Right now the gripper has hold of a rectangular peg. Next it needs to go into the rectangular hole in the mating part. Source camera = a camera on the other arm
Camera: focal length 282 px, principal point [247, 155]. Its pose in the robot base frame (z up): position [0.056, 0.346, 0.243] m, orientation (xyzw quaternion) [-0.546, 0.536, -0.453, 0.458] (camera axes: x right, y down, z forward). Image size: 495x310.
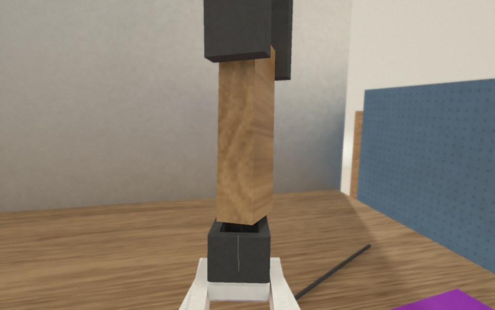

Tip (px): [247, 215]
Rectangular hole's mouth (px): [240, 221]
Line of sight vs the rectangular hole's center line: 74°
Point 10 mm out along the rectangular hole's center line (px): [241, 197]
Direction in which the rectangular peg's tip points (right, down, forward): [-0.02, 1.00, 0.00]
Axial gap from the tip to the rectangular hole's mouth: 2.4 mm
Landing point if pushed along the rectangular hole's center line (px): [247, 221]
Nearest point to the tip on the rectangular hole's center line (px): [241, 215]
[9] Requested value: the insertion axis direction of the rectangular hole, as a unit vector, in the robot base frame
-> [-0.12, 0.01, -0.99]
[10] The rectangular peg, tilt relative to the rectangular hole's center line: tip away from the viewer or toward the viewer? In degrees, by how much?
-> Toward, 3°
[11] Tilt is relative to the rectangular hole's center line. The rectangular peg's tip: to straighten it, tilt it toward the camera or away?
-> Away, by 3°.
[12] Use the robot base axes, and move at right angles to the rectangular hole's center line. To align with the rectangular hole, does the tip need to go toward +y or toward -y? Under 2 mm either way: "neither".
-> +y
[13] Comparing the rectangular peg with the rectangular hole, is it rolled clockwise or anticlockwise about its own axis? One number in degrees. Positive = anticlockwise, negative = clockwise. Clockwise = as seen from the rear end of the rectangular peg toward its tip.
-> -19
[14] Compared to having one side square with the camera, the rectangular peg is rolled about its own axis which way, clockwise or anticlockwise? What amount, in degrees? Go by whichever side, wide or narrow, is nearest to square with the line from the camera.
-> Clockwise, 19°
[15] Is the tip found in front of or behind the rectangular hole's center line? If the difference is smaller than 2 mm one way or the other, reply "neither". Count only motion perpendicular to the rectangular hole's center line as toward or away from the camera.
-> neither
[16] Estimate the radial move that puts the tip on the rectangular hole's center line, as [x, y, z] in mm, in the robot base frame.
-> [-0.1, 2.5, 0.0]
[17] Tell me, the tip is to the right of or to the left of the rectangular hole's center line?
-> Right
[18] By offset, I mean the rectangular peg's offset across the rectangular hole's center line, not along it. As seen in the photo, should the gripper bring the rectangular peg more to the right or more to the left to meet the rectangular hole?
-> It should bring it more to the left.
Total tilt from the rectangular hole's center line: 3°
